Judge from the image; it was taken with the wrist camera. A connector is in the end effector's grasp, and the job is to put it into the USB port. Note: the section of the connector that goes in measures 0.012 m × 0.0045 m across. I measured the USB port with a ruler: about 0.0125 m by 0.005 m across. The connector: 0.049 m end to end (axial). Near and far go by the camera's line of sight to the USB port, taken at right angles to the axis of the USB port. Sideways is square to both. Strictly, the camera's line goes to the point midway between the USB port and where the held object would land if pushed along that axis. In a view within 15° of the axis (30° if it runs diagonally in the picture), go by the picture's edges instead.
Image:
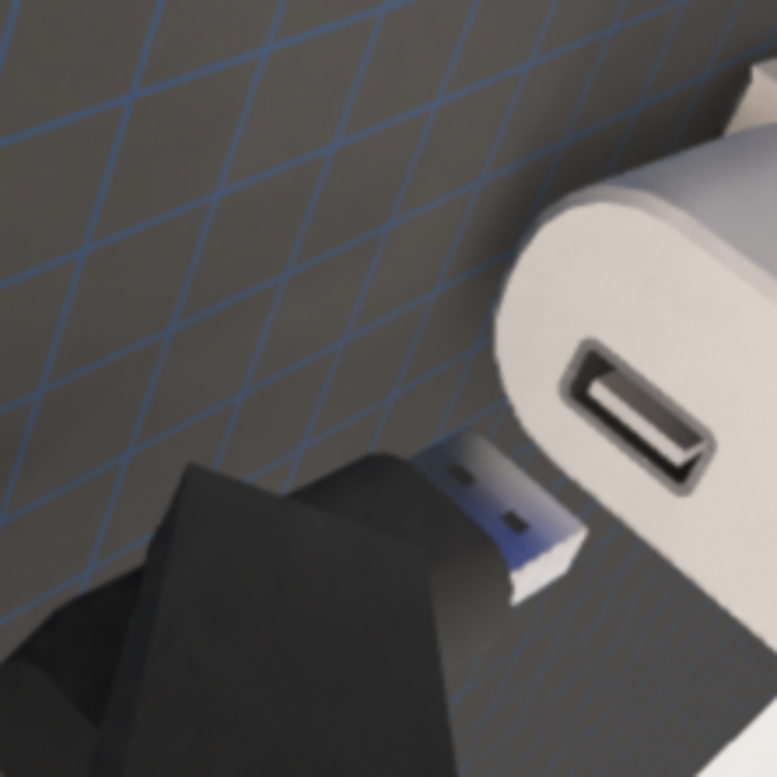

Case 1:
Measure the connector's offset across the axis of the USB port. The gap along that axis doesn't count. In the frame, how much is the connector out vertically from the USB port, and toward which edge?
0.9 mm, toward the bottom edge
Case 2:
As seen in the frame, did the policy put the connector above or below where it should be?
Below
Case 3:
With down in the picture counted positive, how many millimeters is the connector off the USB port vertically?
0.9 mm
